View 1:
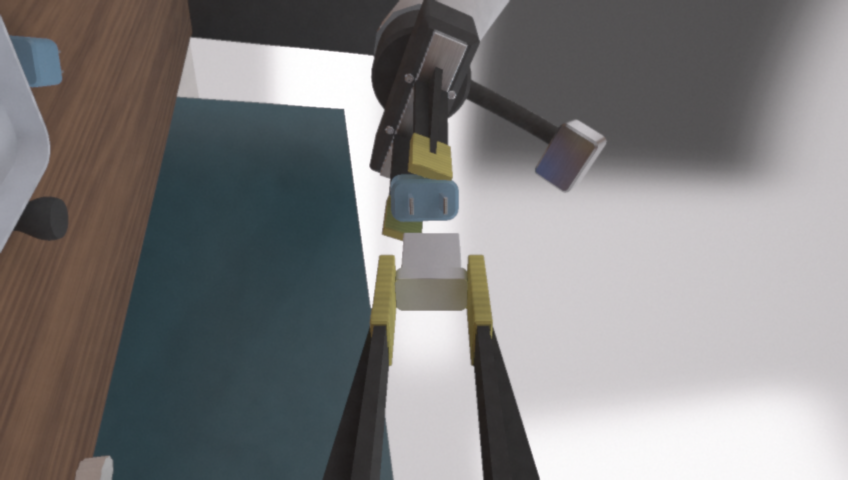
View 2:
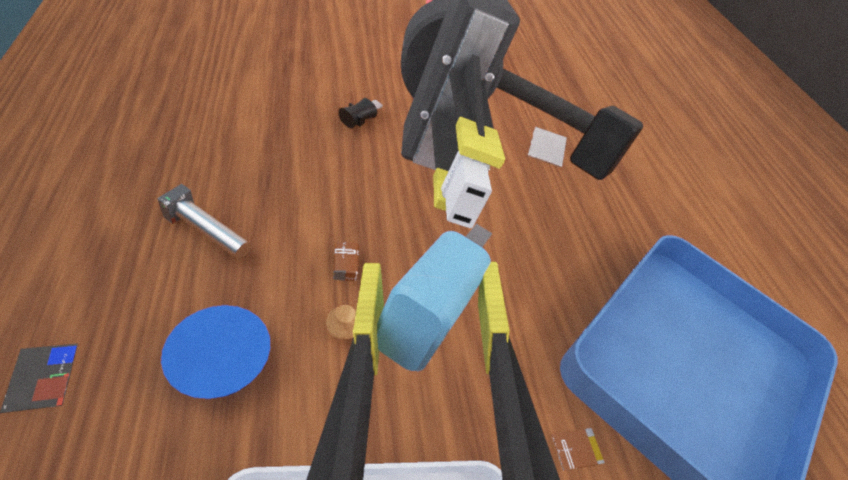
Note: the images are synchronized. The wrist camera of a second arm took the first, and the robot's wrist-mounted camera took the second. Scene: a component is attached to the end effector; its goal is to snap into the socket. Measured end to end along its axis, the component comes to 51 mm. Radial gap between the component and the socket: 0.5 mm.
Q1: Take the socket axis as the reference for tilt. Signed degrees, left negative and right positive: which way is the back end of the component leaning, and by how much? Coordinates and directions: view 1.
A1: -5°

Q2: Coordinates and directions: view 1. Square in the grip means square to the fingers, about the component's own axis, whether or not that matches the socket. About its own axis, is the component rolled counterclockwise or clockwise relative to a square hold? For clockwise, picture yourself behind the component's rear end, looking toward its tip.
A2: Clockwise

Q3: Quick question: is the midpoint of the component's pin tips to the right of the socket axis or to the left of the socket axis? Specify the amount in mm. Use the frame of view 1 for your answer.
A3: Left, 1.0 mm

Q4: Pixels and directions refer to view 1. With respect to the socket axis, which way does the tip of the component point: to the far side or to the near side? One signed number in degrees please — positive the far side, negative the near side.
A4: -27

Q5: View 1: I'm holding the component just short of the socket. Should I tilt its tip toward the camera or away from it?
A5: Away from the camera.

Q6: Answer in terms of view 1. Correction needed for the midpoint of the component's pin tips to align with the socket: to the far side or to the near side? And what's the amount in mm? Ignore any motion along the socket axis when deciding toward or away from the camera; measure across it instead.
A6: Far side, 1.6 mm
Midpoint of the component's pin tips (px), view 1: (428, 206)
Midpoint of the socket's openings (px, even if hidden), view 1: (431, 245)
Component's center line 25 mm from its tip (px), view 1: (424, 198)
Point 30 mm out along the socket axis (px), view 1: (431, 197)
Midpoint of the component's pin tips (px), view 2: (476, 242)
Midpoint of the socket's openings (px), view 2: (468, 205)
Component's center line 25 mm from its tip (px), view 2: (446, 281)
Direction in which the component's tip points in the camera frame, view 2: [0.44, -0.46, 0.77]
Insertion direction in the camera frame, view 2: [-0.01, -0.59, 0.81]
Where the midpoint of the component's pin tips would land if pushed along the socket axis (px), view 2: (471, 208)
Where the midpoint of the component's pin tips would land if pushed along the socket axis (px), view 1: (428, 241)
